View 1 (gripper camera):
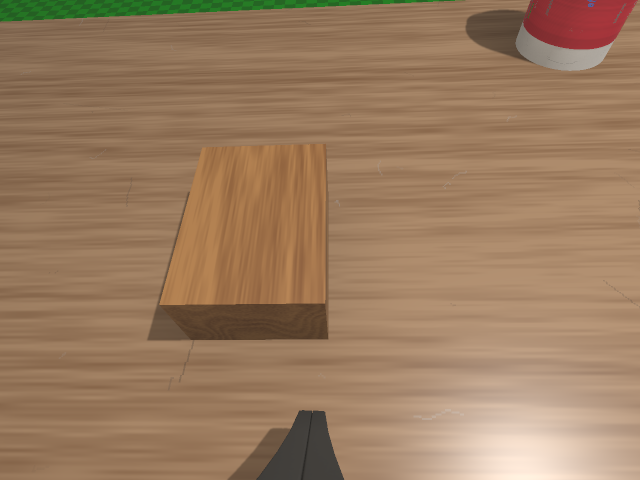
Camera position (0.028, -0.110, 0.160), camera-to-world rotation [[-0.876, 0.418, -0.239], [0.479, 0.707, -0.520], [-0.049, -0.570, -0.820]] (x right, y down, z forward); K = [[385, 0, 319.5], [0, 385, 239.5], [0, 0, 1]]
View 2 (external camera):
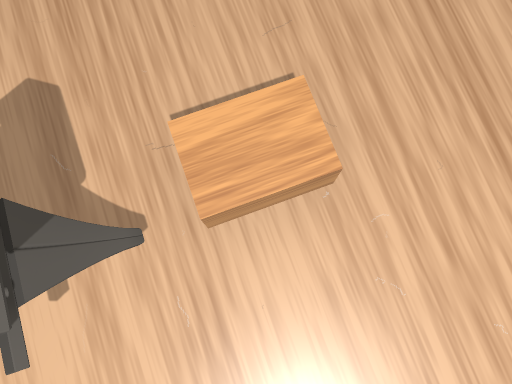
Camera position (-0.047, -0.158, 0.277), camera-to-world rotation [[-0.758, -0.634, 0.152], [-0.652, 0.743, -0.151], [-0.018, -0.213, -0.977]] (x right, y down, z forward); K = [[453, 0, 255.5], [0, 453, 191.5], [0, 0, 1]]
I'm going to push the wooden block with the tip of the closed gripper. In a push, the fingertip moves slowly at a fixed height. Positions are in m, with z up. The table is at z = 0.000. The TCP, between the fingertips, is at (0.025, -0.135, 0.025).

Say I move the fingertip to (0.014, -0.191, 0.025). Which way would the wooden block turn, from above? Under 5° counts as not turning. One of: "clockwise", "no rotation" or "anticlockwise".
no rotation
